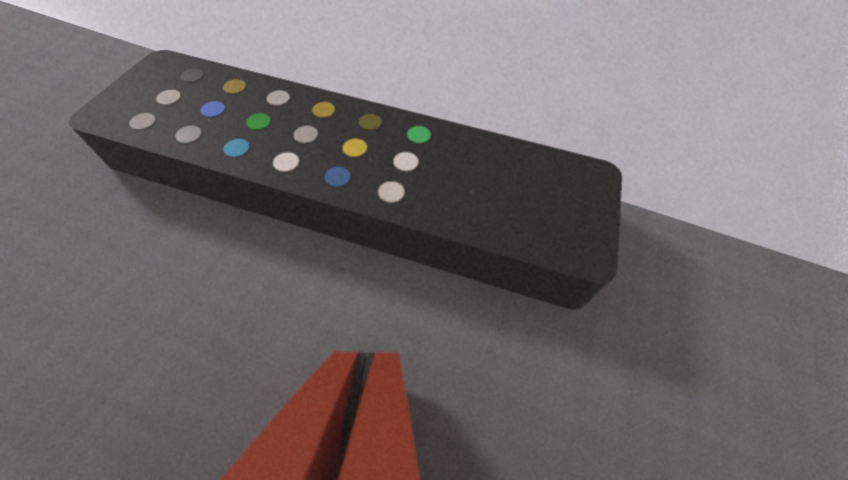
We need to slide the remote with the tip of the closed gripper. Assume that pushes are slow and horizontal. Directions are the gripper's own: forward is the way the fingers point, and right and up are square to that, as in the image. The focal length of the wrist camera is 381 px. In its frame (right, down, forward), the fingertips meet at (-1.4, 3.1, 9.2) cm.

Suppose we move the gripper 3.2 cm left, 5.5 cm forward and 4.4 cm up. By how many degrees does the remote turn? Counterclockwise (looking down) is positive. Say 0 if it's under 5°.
-11
